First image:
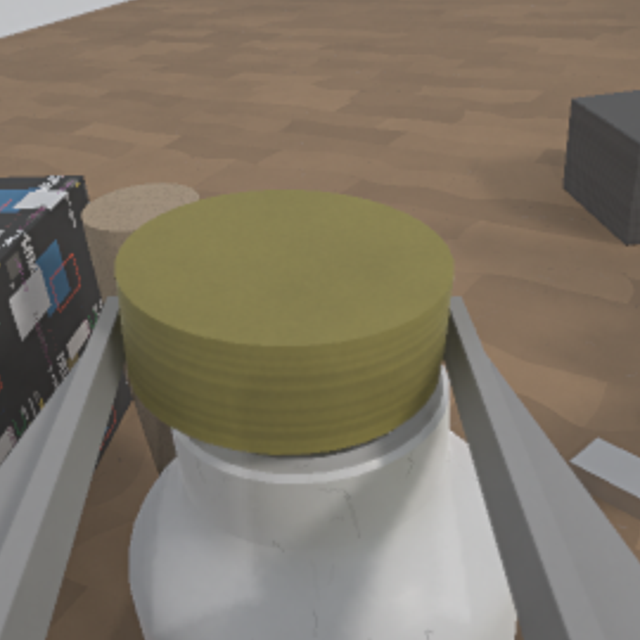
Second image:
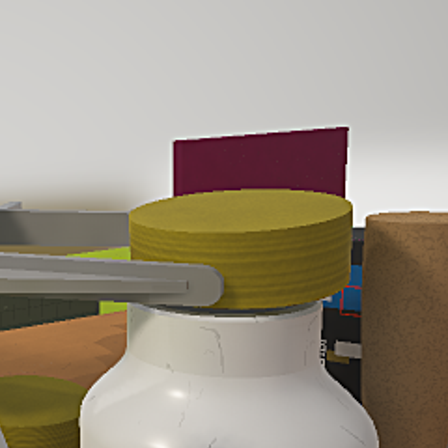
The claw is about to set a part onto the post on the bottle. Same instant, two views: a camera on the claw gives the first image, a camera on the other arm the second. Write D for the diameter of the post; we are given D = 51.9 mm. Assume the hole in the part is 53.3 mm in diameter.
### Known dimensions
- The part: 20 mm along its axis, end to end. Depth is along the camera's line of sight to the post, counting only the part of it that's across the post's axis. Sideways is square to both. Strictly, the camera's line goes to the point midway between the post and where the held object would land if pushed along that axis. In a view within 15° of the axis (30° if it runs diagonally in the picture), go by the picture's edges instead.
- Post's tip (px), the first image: (306, 381)
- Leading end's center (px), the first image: (284, 352)
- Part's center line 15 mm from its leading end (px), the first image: (284, 281)
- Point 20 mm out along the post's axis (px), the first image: (297, 287)
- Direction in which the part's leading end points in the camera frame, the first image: [0.00, 0.84, 0.54]
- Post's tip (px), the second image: (219, 295)
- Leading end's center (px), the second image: (234, 277)
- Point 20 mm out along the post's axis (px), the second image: (220, 227)
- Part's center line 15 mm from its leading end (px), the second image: (233, 227)
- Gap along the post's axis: 5 mm
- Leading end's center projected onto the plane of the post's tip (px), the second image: (233, 293)
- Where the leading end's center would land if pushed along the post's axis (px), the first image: (286, 374)

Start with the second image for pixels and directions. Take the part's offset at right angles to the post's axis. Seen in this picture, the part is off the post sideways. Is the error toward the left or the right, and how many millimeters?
Toward the right, 4 mm

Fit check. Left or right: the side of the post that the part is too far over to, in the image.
Right

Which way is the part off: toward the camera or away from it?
Away from the camera, 3 mm.

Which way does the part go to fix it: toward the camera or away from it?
Toward the camera, 3 mm.

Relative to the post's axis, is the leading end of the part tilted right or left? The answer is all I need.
Right

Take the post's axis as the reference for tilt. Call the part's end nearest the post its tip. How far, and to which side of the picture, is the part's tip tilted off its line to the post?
2° to the right

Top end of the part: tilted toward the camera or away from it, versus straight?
Toward

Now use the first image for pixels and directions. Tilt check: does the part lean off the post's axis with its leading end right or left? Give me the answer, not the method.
Left

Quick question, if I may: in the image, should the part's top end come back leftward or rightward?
It should come back 5° leftward.
